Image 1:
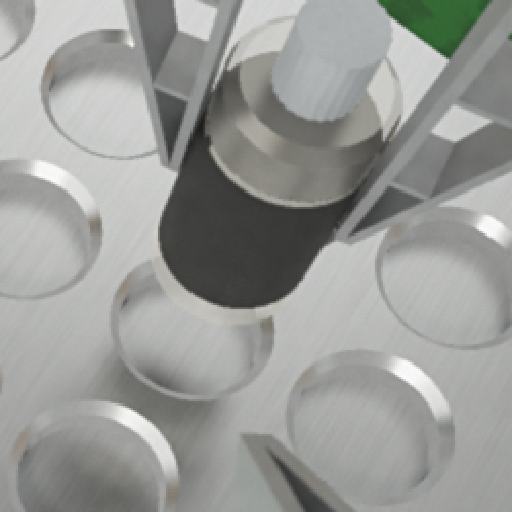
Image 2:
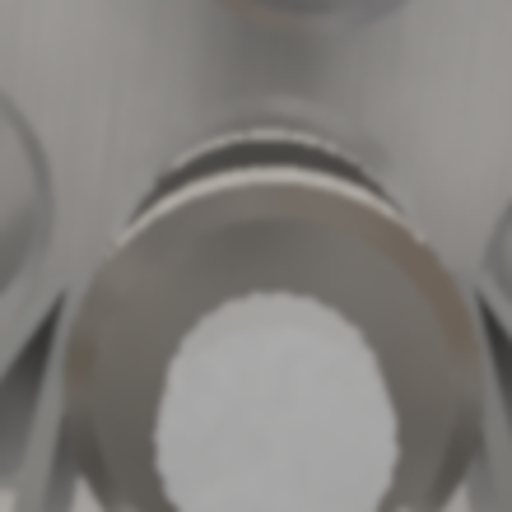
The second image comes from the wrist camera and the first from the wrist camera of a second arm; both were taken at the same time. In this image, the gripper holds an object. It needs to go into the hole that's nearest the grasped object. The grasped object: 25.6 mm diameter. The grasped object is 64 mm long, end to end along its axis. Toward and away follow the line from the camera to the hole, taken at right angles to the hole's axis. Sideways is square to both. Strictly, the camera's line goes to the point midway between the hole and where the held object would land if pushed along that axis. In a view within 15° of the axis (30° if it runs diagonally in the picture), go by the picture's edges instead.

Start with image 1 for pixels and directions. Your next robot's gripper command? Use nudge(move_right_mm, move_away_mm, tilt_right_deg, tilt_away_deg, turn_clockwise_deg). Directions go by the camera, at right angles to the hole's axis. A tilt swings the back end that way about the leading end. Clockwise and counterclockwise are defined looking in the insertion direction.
nudge(0.0, -0.2, -1, 0, 0)
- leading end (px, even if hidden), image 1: (222, 263)
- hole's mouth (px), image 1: (192, 324)
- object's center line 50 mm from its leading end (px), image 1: (313, 89)
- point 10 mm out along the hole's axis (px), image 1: (204, 299)
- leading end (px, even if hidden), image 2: (266, 278)
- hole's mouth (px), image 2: (267, 249)
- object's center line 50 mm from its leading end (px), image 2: (273, 393)
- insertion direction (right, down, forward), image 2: [0.00, -0.16, 0.99]
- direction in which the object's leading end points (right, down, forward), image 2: [-0.01, -0.16, 0.99]
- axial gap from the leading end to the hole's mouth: 23 mm
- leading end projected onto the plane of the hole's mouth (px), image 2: (267, 247)
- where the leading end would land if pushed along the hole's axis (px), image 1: (192, 323)
